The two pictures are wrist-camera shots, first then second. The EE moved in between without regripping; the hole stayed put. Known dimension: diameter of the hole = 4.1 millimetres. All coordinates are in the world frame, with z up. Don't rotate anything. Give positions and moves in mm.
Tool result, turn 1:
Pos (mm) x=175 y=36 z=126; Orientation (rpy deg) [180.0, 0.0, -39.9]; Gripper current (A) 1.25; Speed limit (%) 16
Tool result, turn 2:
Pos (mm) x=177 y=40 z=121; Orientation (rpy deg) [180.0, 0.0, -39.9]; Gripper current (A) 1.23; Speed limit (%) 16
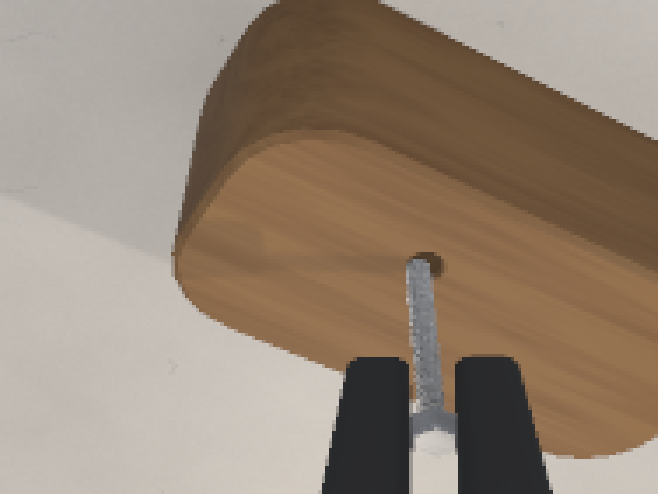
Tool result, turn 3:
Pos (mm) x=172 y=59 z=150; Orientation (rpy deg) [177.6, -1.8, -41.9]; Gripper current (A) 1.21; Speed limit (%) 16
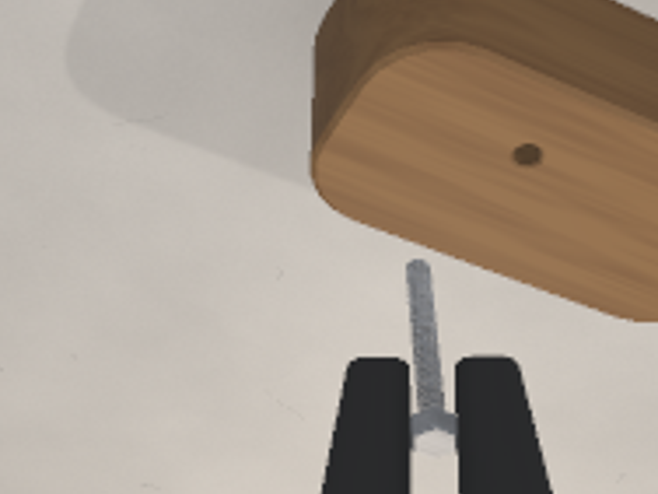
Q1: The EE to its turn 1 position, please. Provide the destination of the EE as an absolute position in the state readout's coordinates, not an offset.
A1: x=175 y=36 z=126
